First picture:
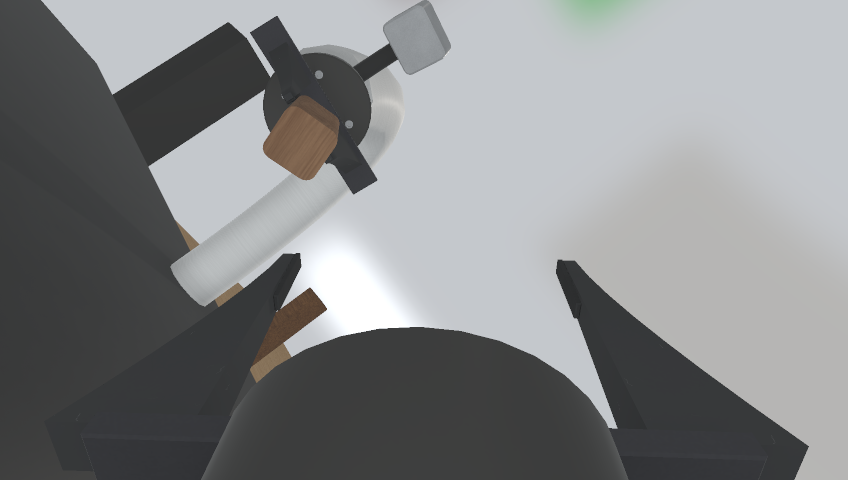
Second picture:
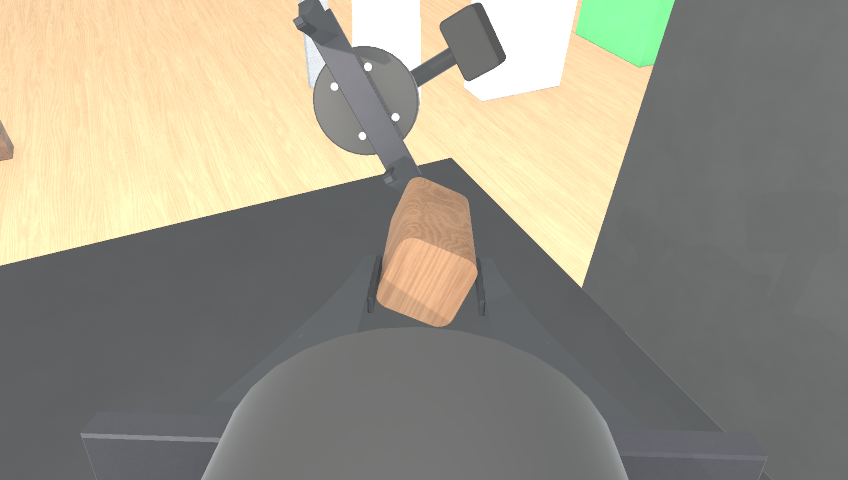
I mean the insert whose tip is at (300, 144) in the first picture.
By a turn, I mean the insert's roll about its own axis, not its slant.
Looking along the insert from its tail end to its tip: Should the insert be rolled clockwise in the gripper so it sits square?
No
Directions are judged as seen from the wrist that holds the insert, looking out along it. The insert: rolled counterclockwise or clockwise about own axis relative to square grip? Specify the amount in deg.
Clockwise, 23 degrees
